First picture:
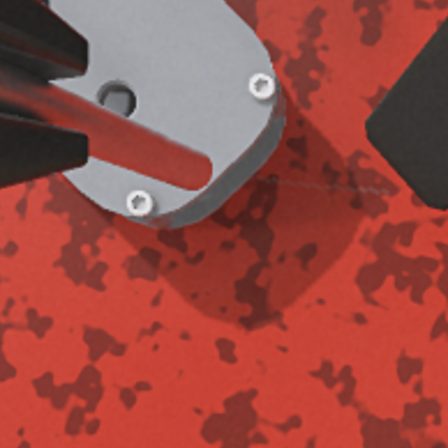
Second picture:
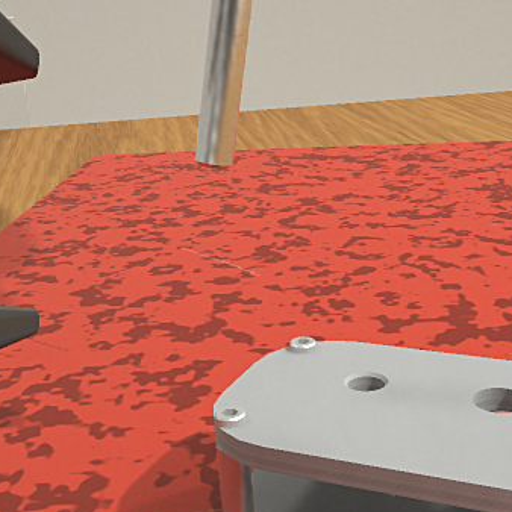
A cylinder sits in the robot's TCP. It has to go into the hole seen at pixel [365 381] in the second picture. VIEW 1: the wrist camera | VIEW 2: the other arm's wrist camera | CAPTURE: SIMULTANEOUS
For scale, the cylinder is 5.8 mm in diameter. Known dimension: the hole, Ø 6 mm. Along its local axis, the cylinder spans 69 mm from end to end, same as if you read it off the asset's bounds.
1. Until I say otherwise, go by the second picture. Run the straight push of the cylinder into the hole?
Not yet. Swing the cylinder's tail end 11° left and 4° towards the camera, pivoting on its tip. Shift the cylinder 22.1 mm right and 8.6 mm towards the camera. Then push it straight in.
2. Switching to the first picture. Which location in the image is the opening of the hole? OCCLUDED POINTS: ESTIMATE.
[117, 101]
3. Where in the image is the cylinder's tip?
[194, 170]
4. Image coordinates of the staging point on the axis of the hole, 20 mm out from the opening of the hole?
[88, 75]
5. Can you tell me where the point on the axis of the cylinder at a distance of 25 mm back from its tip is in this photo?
[118, 140]
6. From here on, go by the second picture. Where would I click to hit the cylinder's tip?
[213, 166]
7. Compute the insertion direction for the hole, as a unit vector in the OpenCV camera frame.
[0.04, 0.91, 0.42]
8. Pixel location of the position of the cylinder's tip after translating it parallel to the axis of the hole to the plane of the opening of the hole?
[230, 366]
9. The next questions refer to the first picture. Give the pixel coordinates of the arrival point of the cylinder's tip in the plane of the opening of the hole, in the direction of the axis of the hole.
[225, 198]
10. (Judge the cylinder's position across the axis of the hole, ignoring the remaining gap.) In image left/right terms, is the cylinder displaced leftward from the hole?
No
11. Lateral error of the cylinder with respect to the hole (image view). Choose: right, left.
Right
